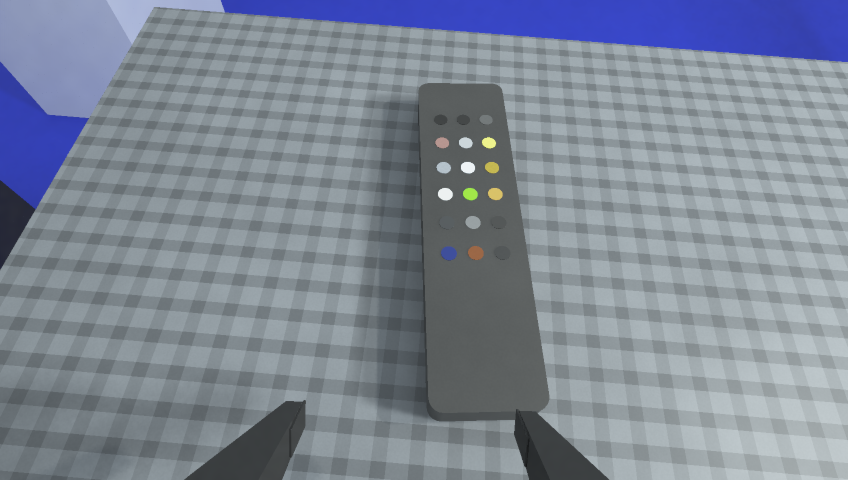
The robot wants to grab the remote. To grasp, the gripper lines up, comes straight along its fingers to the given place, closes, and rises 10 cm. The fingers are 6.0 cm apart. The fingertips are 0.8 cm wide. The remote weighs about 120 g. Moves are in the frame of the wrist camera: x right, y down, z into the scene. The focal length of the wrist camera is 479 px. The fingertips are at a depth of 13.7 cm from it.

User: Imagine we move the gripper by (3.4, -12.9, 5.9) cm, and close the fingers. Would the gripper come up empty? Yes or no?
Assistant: Yes

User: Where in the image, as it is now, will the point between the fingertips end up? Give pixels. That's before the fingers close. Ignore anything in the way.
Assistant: (497, 48)
